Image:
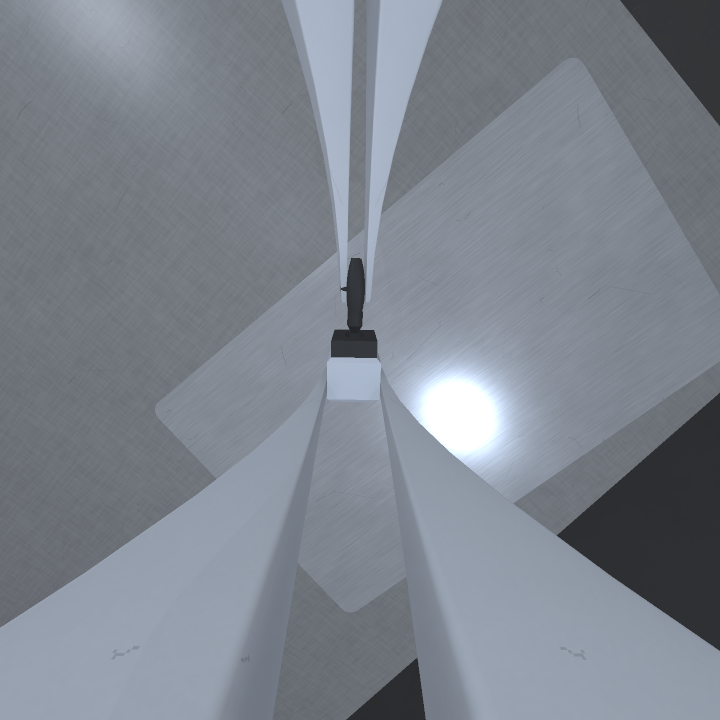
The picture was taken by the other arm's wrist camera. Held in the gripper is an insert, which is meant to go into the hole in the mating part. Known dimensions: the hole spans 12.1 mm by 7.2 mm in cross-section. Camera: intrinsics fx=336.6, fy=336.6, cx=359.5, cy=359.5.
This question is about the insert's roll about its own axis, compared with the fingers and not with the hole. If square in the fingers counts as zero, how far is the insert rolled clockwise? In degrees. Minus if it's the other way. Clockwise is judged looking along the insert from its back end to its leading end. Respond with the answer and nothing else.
13
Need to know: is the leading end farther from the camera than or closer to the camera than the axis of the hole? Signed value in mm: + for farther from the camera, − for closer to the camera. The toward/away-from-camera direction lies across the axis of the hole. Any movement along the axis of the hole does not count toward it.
4
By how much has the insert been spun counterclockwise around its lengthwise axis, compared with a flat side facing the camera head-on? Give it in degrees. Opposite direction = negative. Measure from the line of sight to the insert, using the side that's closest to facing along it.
0
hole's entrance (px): (354, 334)
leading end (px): (354, 331)
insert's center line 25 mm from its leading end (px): (356, 268)
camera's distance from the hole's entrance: 13.4 cm
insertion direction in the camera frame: [-0.03, 0.96, 0.27]
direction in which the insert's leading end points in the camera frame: [-0.03, 0.96, 0.27]
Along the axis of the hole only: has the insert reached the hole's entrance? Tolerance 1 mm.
yes
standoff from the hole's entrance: 0 mm
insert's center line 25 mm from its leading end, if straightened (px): (356, 268)
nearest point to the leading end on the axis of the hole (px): (354, 333)
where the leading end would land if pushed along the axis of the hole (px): (354, 333)
